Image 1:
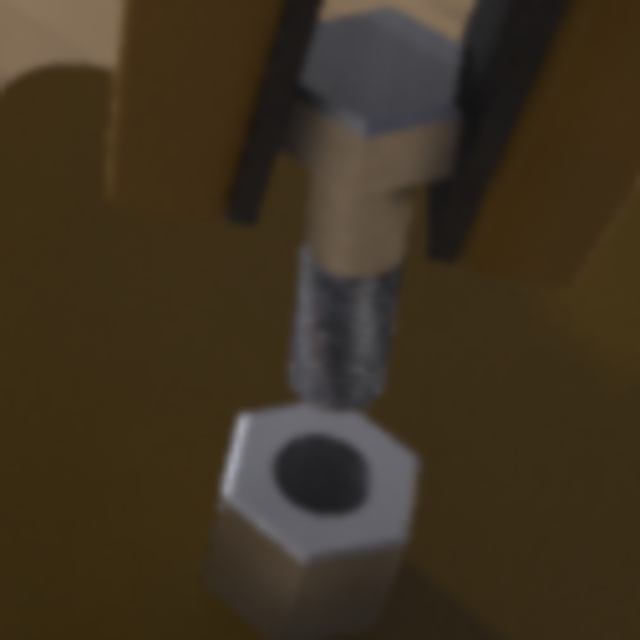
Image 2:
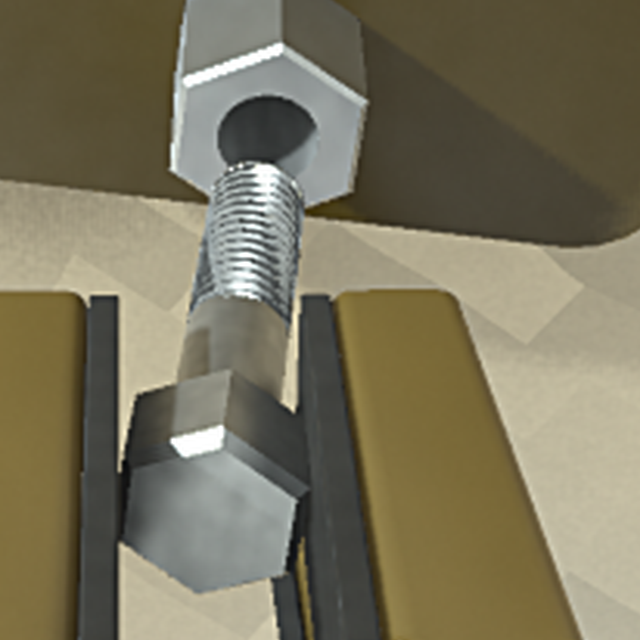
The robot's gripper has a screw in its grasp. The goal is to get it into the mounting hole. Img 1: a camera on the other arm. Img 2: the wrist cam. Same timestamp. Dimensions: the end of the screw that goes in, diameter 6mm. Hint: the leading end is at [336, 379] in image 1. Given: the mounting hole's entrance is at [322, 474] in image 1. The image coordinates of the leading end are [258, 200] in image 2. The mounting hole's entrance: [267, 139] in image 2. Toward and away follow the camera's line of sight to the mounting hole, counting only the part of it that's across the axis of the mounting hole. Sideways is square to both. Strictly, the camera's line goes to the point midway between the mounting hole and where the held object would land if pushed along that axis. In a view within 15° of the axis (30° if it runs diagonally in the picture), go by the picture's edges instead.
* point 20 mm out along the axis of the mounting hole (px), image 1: [381, 284]
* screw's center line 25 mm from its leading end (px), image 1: [374, 99]
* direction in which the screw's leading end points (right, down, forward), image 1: [0.07, 0.68, 0.73]
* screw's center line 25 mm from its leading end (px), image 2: [214, 482]
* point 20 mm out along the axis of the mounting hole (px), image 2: [271, 332]
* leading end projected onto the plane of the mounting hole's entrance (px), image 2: [257, 122]
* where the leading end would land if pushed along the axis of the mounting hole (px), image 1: [312, 457]
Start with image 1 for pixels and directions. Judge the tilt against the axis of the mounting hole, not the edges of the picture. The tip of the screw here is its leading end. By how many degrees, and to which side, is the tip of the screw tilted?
5° to the right
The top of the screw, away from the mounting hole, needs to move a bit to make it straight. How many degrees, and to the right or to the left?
5° to the right
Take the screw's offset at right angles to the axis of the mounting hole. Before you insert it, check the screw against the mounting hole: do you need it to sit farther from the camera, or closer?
Closer
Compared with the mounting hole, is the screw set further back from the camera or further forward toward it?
Further back
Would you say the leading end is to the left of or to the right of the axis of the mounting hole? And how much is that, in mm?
left, 1 mm
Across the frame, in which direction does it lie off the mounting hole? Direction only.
left
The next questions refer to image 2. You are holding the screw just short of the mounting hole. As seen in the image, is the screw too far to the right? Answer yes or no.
No
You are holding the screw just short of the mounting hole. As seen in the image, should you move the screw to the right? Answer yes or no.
Yes
